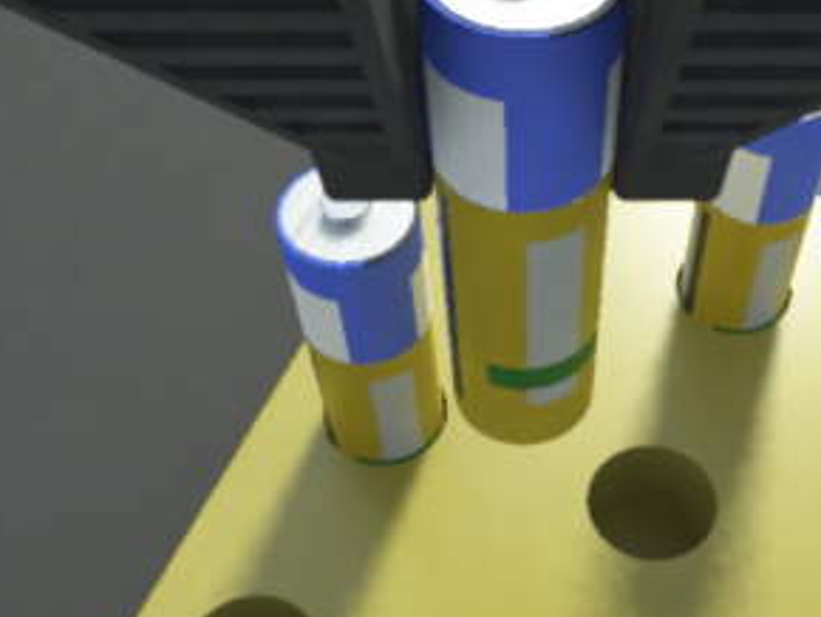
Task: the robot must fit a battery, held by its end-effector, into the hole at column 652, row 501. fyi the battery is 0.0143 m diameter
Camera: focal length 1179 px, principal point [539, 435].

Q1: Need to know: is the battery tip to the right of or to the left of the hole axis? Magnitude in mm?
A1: Left, 15.2 mm
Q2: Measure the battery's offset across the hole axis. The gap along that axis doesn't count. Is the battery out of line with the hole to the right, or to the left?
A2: left
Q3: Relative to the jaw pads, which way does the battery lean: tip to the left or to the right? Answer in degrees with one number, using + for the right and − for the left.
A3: 0.0
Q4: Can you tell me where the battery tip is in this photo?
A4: [523, 387]
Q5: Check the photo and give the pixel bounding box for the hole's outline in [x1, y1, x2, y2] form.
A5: [586, 445, 717, 560]
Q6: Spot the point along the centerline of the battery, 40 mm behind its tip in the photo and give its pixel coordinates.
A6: [522, 81]
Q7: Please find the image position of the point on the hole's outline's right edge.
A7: [717, 507]
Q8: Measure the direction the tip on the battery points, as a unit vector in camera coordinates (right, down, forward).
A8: [-0.01, 0.52, 0.85]
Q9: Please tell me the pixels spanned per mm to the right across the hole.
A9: 8.4
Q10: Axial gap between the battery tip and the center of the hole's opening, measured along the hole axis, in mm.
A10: 24.1 mm
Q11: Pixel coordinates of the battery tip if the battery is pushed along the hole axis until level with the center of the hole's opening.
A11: [523, 500]
